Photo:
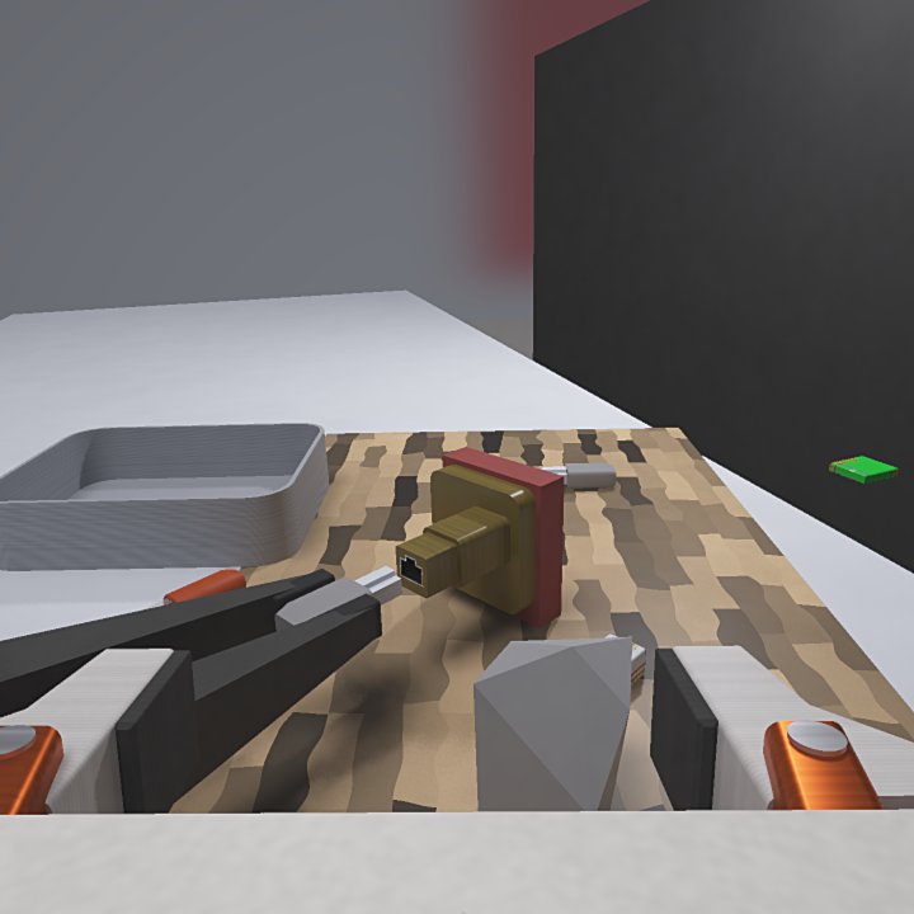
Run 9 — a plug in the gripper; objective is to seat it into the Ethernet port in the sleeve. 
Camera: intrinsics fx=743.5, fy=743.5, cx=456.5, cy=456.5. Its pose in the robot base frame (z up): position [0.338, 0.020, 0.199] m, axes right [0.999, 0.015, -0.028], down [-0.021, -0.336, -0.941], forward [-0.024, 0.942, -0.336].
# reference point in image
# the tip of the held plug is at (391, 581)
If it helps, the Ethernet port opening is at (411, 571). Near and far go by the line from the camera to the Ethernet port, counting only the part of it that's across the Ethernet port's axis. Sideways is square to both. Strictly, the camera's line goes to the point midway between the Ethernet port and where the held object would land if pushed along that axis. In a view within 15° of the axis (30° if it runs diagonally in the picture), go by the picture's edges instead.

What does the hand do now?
It's lined up and straight, so slide it straight in.
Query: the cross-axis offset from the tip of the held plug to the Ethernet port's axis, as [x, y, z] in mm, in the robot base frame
[0.0, 0.0, 0.0]
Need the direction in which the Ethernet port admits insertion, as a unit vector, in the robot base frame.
[0.70, 0.71, 0.00]
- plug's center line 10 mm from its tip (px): (370, 591)
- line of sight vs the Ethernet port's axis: 56 degrees
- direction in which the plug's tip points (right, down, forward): [0.70, -0.27, 0.66]
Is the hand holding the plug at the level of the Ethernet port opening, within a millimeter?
no
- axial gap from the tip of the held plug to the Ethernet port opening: 9 mm
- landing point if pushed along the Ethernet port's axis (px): (411, 571)
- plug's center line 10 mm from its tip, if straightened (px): (370, 591)
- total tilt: 1 degree
